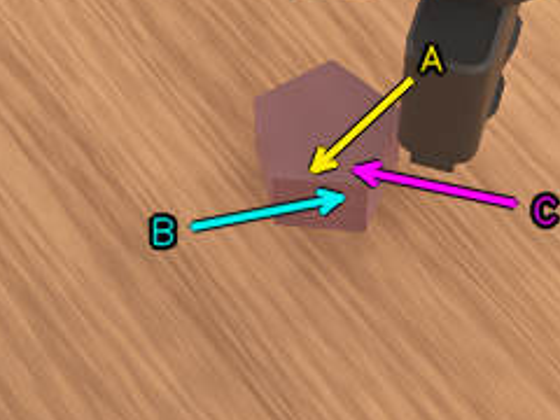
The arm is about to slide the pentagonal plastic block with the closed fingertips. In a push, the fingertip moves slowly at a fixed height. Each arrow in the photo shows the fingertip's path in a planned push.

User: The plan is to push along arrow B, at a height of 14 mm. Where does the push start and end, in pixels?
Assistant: From (194, 226) to (339, 197)

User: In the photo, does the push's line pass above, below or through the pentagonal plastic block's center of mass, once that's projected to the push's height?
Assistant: Below it

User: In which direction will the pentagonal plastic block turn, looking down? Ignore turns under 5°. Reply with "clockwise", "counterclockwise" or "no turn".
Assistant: counterclockwise
